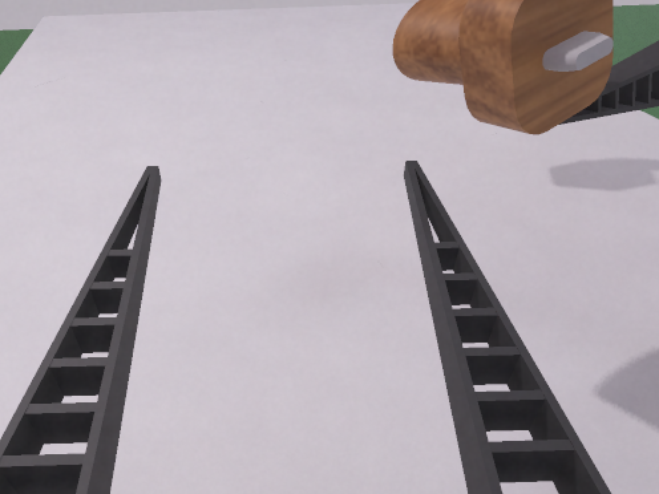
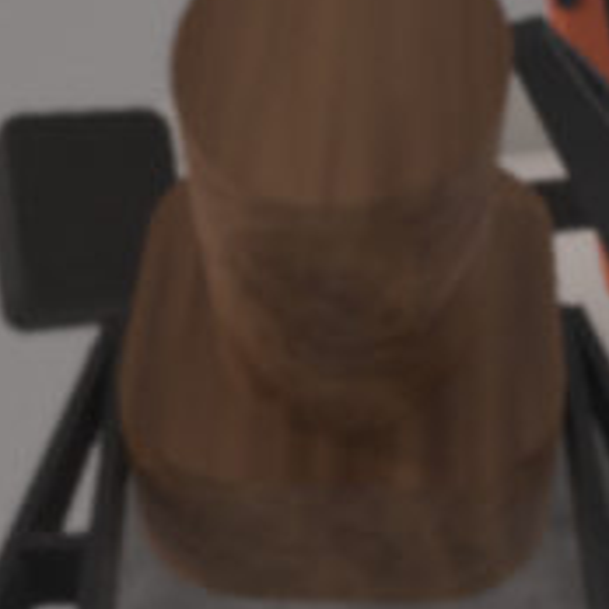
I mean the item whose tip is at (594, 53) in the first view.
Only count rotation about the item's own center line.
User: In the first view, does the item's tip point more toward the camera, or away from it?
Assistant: toward
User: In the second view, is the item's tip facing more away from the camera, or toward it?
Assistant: away
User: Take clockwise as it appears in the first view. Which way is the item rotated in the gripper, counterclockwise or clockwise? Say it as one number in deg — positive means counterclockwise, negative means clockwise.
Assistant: 3.4
